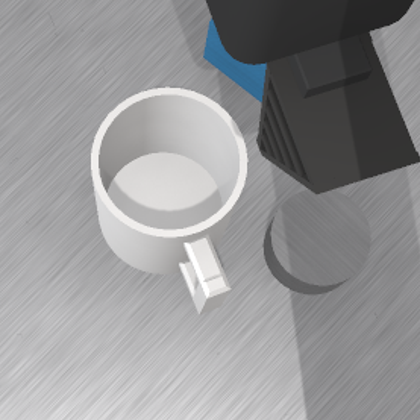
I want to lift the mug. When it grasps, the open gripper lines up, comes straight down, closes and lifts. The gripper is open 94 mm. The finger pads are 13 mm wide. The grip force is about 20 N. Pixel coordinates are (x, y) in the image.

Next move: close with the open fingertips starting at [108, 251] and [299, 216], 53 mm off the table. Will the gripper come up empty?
No
